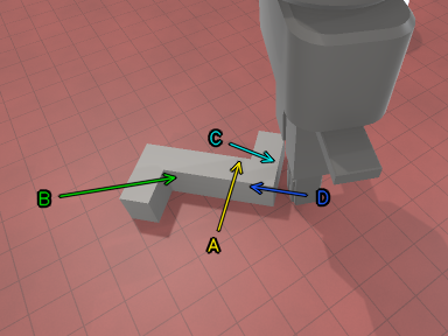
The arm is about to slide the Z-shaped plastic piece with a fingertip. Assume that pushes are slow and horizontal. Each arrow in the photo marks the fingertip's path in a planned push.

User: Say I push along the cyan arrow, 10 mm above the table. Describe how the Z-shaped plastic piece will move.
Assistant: It slides, and turns clockwise by about 15° (seen from above).
